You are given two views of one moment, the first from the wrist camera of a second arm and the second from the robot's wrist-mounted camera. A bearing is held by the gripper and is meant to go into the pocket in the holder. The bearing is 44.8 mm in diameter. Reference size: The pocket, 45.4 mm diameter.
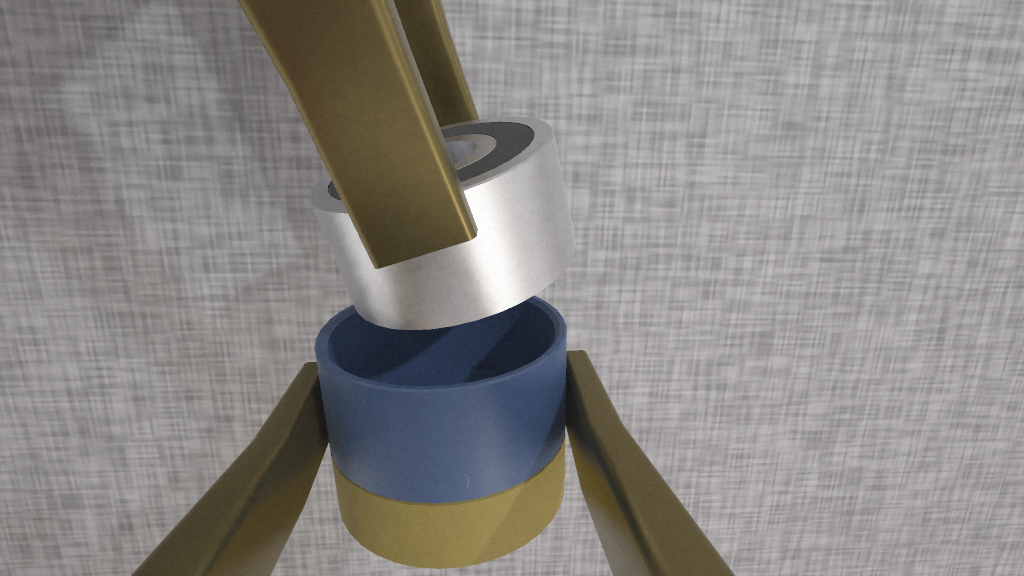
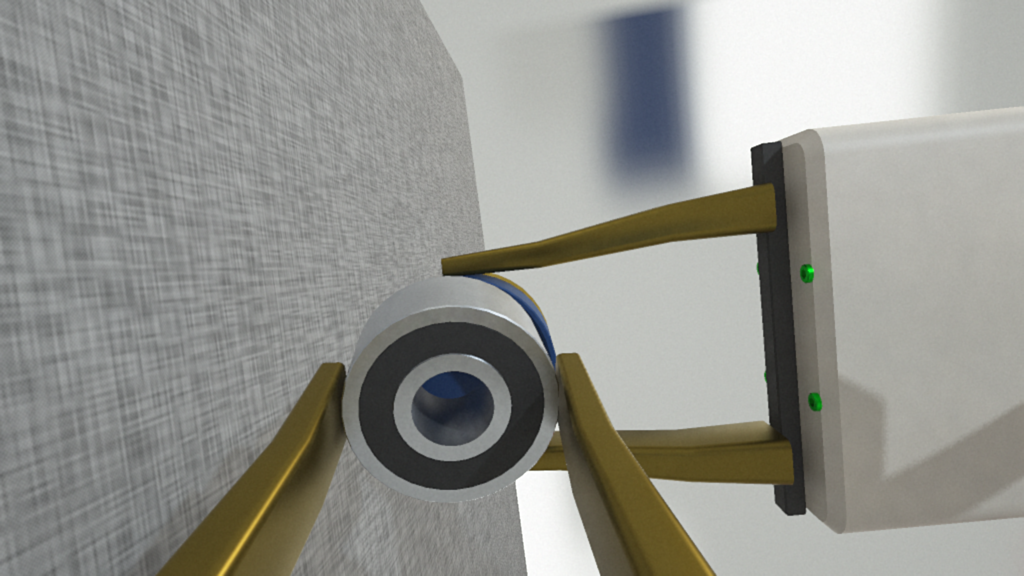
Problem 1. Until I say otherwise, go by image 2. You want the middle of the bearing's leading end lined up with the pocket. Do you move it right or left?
Right

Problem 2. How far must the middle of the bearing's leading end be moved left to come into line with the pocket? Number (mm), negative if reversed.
-1.5

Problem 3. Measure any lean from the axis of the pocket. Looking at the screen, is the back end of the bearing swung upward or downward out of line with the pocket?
downward

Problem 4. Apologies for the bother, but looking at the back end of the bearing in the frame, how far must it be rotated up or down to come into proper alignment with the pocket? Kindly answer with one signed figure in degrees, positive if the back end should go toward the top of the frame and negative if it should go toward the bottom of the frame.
+12°

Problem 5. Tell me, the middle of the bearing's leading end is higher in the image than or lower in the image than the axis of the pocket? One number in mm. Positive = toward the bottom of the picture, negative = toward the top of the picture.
-4.6

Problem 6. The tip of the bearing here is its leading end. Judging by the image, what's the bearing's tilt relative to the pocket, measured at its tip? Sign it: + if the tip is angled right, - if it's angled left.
-8°
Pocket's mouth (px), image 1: (443, 326)
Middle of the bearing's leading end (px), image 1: (463, 264)
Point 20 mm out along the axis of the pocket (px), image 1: (436, 230)
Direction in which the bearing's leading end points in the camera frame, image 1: [0.23, 0.85, 0.47]
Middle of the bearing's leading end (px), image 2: (450, 366)
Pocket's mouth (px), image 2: (462, 373)
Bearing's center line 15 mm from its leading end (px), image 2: (452, 394)
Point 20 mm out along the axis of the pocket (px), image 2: (453, 393)
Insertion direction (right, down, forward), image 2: [0.02, -0.08, 1.00]
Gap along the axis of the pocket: 12.7 mm
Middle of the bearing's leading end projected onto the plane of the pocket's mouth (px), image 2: (456, 356)
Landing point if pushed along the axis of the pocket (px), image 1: (466, 323)
